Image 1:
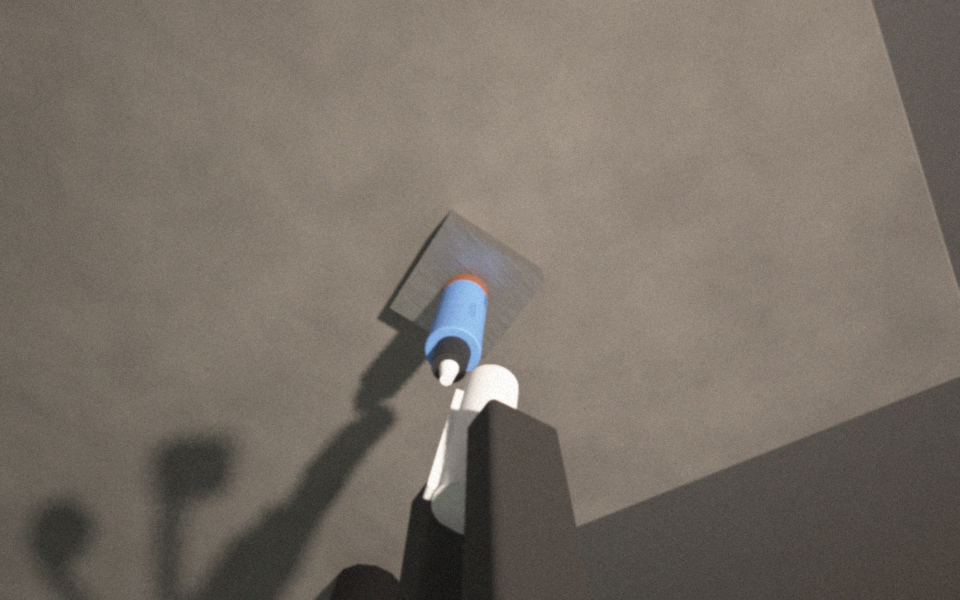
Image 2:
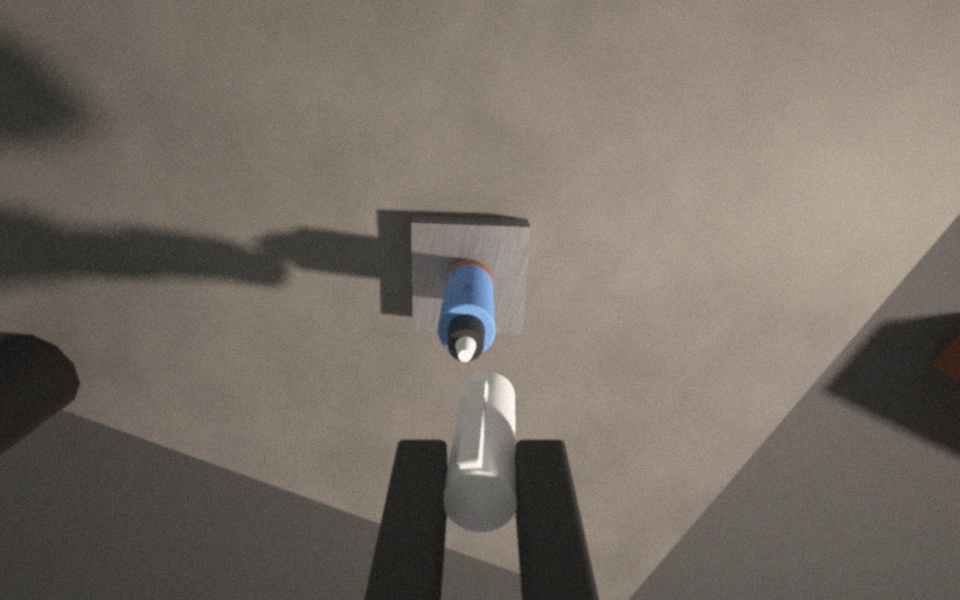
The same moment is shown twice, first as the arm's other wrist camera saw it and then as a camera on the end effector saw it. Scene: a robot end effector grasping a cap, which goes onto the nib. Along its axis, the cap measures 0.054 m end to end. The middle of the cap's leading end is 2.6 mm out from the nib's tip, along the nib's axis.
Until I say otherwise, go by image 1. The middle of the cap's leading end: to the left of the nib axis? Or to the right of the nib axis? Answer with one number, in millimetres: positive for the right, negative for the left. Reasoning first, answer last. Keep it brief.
Leading end at (491, 387), nib at (446, 380)
Gap along the axis ≈ 2.6 mm
Pushed straight on, it lands at (491, 383)
Its miss has a component of 45.6 px to the right
Scale that way ≈ 2.76 px/mm
Offset = 45.6 / 2.76 = 16.5 mm
Final answer: 16.5
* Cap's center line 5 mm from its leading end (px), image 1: (489, 395)
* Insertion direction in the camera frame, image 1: [0.06, -0.40, 0.91]
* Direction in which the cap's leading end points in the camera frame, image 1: [0.14, -0.42, 0.90]
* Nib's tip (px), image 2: (464, 356)
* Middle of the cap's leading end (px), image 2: (487, 395)
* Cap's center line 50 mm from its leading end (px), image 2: (480, 490)
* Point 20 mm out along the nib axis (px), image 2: (463, 386)
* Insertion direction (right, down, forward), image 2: [0.00, -0.37, 0.93]
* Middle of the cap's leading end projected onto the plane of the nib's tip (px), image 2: (487, 391)
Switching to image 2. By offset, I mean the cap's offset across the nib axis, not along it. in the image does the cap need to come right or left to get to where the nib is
left
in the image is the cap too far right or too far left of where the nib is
too far right
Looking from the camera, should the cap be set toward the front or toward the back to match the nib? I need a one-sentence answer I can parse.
It should be set toward the front.
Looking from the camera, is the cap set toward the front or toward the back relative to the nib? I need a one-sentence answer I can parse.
It is set toward the back.
